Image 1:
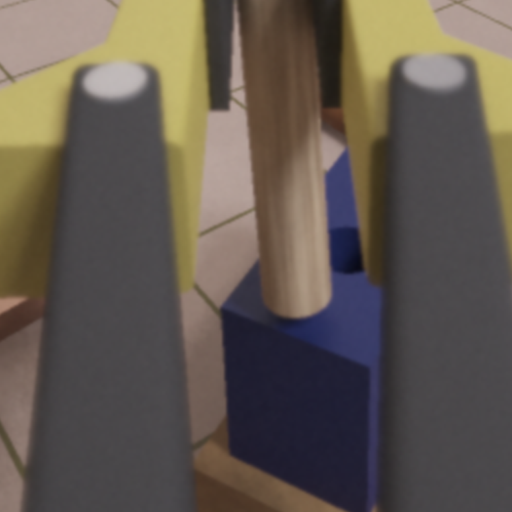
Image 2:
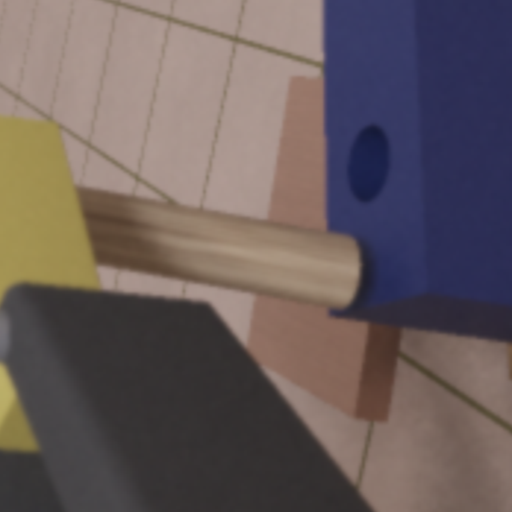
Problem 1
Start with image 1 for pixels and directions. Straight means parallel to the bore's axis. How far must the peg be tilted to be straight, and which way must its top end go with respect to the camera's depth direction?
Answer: 5 degrees, top end toward the camera
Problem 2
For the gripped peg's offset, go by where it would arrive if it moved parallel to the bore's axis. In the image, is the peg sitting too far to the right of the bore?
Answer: No
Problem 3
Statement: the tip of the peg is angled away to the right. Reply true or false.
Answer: true
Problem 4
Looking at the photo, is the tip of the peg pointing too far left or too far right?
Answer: It's pointing too far right.
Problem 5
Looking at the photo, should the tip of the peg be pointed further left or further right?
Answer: It should be pointed further left.
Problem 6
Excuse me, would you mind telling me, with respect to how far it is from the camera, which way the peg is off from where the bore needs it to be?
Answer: Too near the camera
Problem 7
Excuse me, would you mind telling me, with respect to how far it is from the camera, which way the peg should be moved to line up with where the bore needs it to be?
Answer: Farther from the camera
